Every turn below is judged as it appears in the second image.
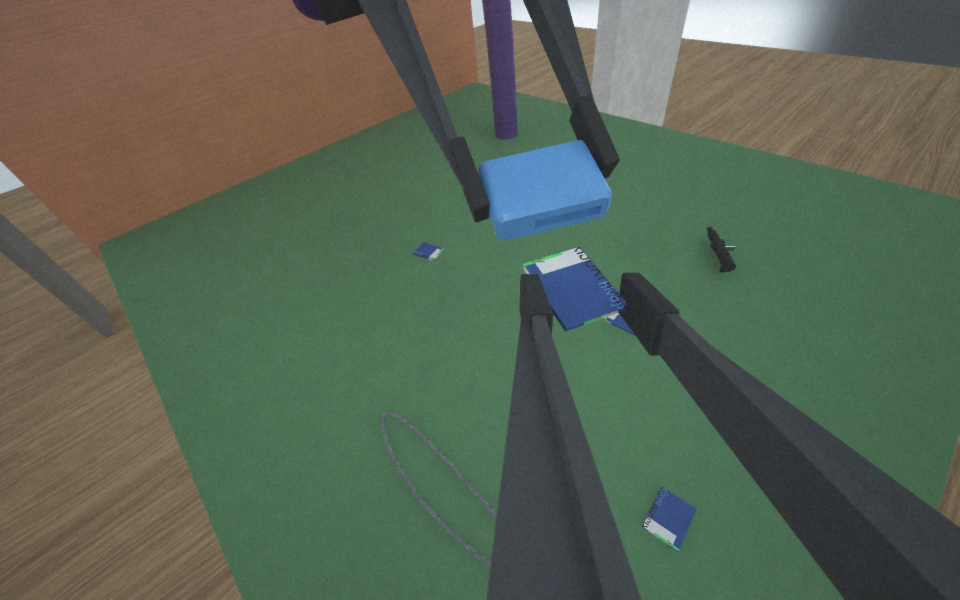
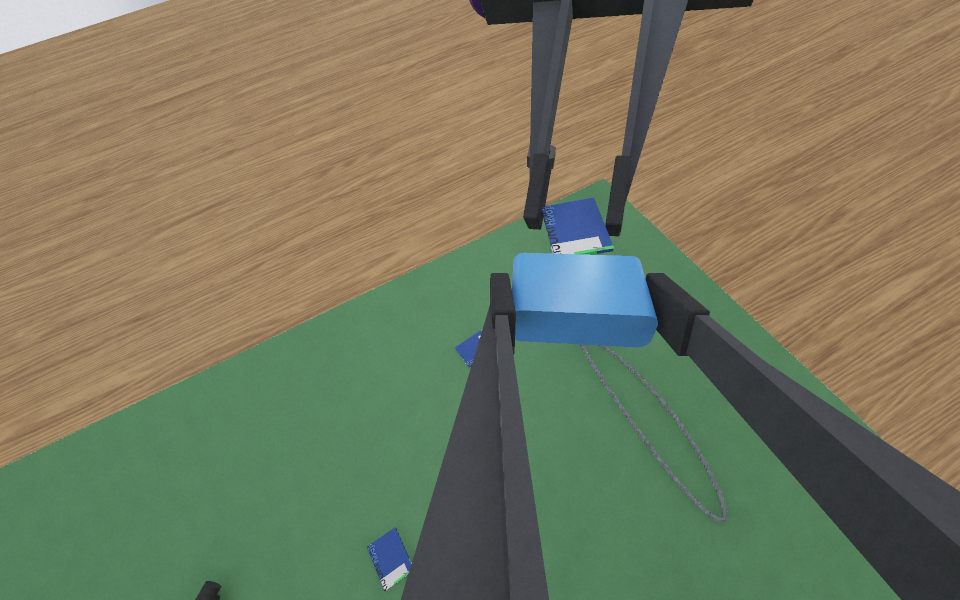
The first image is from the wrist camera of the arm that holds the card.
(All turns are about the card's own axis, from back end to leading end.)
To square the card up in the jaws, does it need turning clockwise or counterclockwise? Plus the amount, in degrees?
counterclockwise, 0.4°
